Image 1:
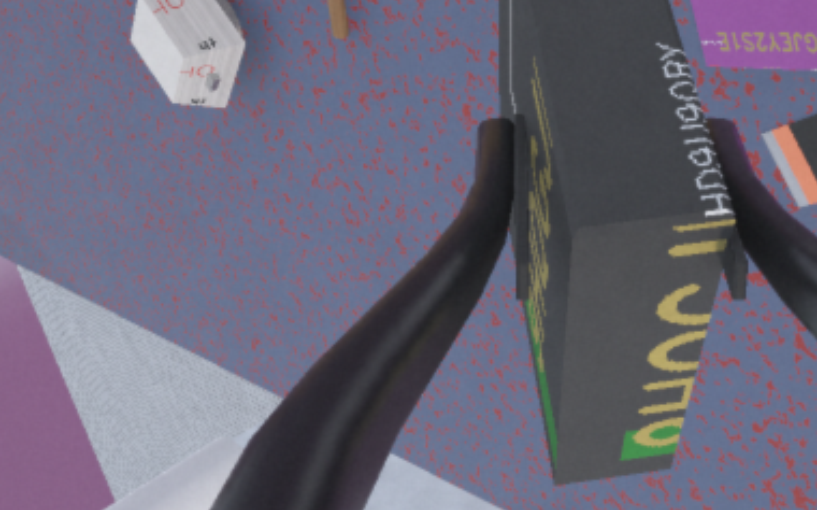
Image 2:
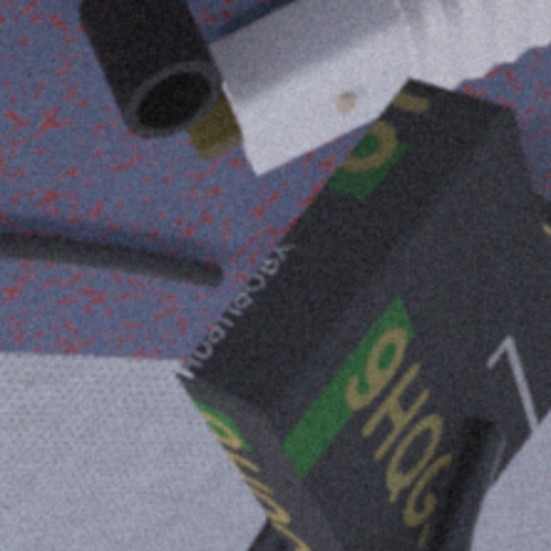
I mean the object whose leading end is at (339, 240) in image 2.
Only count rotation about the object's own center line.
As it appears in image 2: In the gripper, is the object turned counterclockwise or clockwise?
Clockwise
